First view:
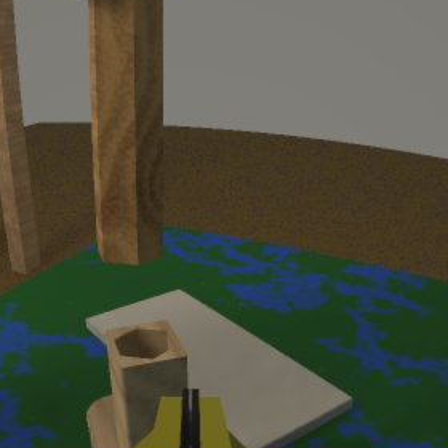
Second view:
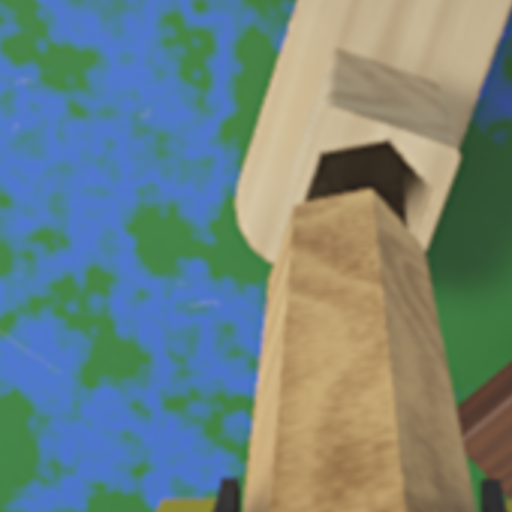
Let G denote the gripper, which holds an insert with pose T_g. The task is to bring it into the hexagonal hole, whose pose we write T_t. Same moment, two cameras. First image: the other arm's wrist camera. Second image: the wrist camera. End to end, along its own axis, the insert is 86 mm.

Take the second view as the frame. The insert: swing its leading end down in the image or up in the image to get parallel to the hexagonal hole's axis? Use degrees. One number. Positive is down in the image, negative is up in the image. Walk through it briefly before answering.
Leading end at (346,261)
50 mm back along its center line: (353,450)
If it were straight, that would be at (339,436)
The difference has a component of 14.2 px down in the image
At about 11.14 px/mm, that's 14.2 / 11.14 = 1.3 mm
Its tail end leans asin(1.3 / 50) = 1° that way, so its leading end points up in the image
Answer: 1
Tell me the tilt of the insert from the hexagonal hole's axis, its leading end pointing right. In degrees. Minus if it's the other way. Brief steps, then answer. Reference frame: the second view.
Leading end at (346,261)
50 mm back along its center line: (353,450)
If it were straight, that would be at (339,436)
The difference has a component of 14.6 px right
At about 12.17 px/mm, that's 14.6 / 12.17 = 1.2 mm
Its tail end leans asin(1.2 / 50) = 1° that way, so its leading end points left
Answer: -1
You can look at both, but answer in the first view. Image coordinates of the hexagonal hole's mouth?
(144,342)
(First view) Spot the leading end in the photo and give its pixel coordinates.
(130,251)
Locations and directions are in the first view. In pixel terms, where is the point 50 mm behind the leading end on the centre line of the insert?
(125,54)
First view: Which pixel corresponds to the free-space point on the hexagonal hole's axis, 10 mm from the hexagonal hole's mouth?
(142,310)
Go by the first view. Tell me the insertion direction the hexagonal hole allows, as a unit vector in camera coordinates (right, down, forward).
[0.03, 0.86, 0.51]
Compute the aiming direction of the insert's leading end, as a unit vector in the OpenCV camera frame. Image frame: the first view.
[-0.01, 0.85, 0.52]
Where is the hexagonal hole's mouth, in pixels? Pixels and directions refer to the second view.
(366,204)
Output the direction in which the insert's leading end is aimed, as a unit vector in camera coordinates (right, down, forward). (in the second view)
[0.00, -0.38, 0.93]
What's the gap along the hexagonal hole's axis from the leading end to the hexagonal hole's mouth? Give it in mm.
27.8 mm
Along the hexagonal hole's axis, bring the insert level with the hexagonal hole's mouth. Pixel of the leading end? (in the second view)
(348,200)
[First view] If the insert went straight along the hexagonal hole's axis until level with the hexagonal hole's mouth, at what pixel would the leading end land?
(136,344)
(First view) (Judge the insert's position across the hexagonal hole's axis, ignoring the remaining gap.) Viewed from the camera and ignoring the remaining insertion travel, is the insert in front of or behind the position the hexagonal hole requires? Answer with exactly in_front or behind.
in_front
